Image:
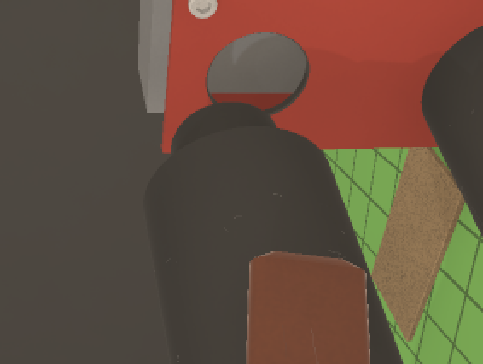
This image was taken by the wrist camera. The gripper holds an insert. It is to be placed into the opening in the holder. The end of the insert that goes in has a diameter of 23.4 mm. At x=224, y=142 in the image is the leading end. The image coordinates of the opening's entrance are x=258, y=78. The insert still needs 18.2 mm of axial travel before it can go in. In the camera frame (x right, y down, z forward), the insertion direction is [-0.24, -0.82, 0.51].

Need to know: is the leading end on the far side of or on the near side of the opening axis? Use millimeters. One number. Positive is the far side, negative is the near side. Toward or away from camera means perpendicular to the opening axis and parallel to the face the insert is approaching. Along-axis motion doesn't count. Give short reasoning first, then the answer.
Leading end at x=224, y=142, opening at x=258, y=78
Gap along the axis ≈ 18.2 mm
Pushed straight in, it lands at x=209, y=85
Its miss has a component of 7.5 px to the near side
Scale that way ≈ 3.48 px/mm
Offset = 7.5 / 3.48 = 2.2 mm
=> -2.2
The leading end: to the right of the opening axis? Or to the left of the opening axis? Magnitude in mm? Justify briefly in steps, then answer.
Leading end at x=224, y=142, opening at x=258, y=78
Gap along the axis ≈ 18.2 mm
Pushed straight in, it lands at x=209, y=85
Its miss has a component of 49.1 px left
Scale that way ≈ 4.39 px/mm
Offset = 49.1 / 4.39 = 11.2 mm
=> 11.2 mm left
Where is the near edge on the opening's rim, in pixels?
x=247, y=36
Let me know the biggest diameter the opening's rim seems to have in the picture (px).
103
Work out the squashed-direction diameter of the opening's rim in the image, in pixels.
81
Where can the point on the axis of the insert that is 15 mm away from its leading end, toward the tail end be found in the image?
x=238, y=194
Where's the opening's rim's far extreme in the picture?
x=267, y=115
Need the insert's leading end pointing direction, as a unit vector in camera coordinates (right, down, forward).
[-0.24, -0.82, 0.51]
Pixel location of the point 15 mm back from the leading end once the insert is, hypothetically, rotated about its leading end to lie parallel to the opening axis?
x=238, y=194
